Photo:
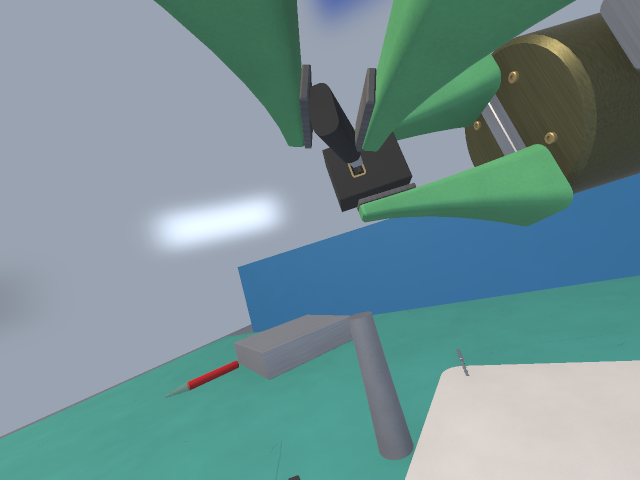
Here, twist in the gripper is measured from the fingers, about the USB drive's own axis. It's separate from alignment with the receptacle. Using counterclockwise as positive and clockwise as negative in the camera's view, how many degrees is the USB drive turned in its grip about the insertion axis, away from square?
+20°
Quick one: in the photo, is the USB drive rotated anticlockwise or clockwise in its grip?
It's rotated anticlockwise in its grip.
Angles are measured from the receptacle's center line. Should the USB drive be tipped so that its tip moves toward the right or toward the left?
Its tip should move toward the left.
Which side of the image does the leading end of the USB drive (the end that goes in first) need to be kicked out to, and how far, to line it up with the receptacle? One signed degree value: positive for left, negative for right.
11°
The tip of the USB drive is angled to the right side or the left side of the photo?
It is angled to the right side.
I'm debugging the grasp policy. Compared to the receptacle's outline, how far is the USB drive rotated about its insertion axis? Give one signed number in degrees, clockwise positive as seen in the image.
5°
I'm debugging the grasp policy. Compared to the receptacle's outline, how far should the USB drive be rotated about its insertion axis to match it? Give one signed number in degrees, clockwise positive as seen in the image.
-5°
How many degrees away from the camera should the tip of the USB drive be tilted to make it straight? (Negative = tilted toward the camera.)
-14°
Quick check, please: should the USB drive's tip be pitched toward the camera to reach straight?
Yes
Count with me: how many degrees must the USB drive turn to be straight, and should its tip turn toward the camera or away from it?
14 degrees, toward the camera.
